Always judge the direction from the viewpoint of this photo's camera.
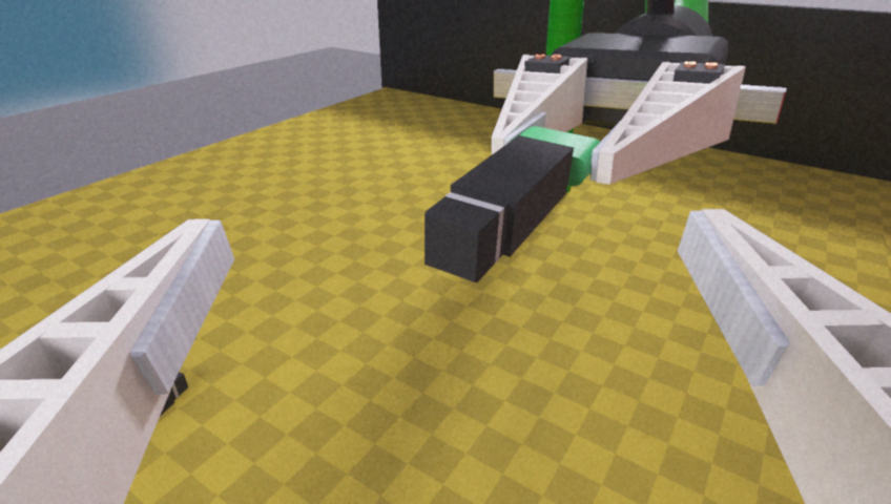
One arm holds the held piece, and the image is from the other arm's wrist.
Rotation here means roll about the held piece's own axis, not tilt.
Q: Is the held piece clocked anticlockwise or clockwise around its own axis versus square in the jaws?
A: Clockwise

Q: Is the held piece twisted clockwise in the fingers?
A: Yes

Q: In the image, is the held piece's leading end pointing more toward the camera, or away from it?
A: Toward
